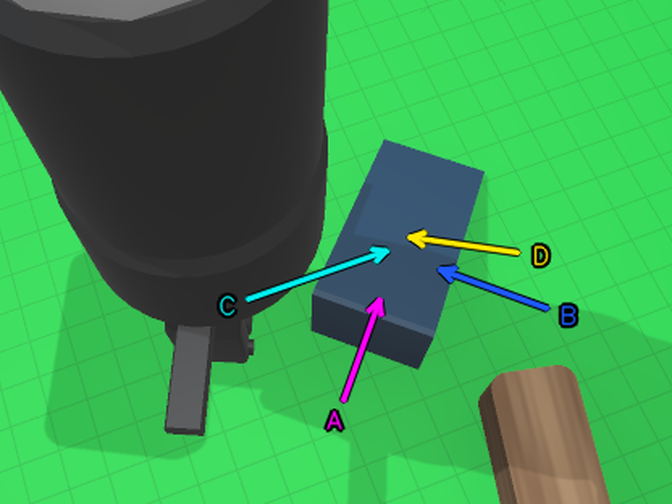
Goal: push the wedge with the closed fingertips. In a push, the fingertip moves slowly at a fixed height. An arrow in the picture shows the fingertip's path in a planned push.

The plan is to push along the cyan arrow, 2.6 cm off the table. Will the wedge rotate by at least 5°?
Yes.
